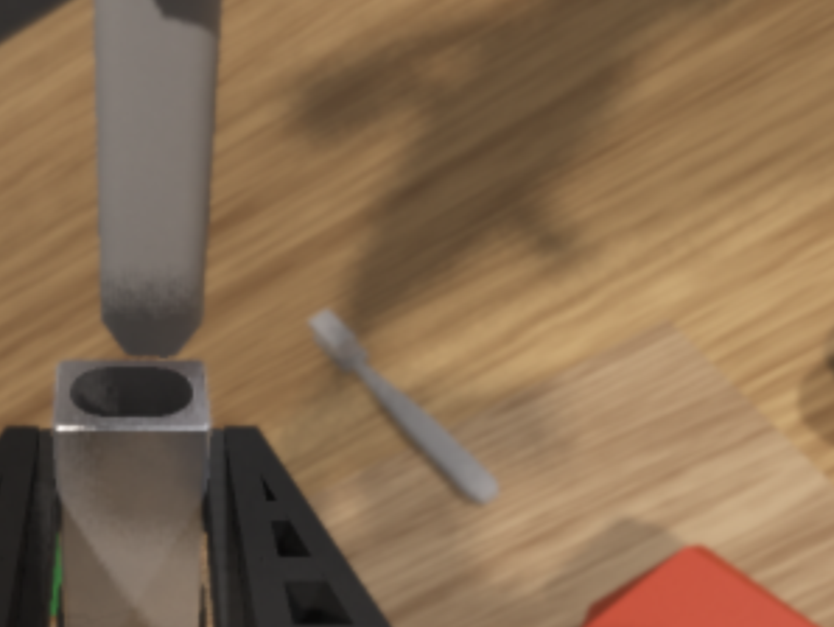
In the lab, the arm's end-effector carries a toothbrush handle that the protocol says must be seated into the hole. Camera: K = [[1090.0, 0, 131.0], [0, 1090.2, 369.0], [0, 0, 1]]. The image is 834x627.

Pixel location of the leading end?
(151, 346)
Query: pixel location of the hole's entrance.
(131, 391)
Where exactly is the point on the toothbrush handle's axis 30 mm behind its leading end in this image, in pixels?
(156, 76)
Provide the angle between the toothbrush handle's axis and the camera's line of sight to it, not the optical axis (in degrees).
48 degrees
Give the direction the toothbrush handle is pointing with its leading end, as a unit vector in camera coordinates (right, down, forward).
[0.00, 0.73, 0.68]
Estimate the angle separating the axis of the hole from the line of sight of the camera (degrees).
49 degrees
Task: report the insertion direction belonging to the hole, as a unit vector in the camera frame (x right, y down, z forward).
[0.00, 0.77, 0.64]
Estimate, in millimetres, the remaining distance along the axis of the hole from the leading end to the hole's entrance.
4.7 mm
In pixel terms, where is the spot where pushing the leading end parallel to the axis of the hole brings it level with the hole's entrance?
(150, 382)
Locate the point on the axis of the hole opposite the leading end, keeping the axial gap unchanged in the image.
(131, 355)
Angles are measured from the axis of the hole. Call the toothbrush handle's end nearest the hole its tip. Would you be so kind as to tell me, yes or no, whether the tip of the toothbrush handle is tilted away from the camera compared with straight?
Yes
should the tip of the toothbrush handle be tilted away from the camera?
no
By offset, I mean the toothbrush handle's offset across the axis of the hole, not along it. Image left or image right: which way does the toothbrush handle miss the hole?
Image right
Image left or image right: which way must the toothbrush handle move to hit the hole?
Image left
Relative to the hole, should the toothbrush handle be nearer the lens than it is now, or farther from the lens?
Nearer
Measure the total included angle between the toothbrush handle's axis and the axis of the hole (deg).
3 degrees
